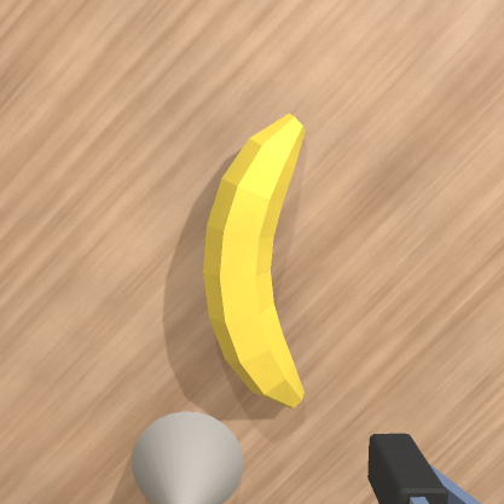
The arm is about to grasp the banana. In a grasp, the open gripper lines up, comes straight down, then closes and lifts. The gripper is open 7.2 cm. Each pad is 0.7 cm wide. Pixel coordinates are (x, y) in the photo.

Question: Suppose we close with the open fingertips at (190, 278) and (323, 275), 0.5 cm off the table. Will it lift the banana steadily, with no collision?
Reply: Yes.
